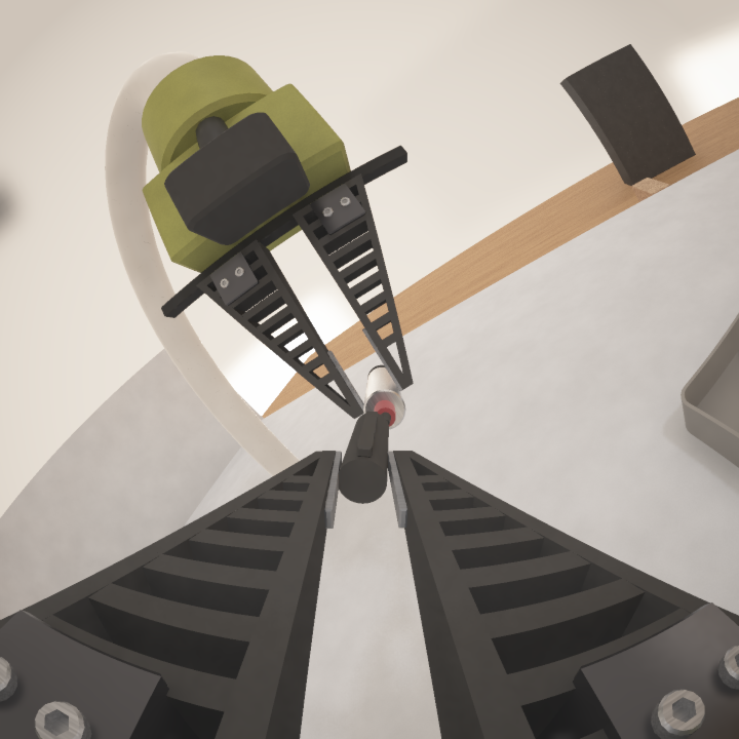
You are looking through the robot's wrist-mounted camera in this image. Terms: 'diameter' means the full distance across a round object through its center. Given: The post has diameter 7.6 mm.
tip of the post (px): (386, 423)
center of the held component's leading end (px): (372, 428)
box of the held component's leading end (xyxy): [355, 412, 388, 443]
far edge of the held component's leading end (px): (372, 444)
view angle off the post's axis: 16°
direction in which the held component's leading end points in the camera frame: [0.07, -0.16, 0.98]
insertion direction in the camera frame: [0.03, -0.15, 0.99]
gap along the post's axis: 0.9 mm
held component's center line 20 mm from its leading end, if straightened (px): (371, 451)
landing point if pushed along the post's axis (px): (372, 427)
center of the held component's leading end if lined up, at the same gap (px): (386, 424)
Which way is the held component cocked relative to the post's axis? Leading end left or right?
right
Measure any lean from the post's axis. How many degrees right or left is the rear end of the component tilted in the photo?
3° left.
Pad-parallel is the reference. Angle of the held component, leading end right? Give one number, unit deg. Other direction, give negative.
5
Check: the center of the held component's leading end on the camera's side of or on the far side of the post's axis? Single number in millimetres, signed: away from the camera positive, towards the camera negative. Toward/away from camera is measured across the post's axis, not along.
1.2
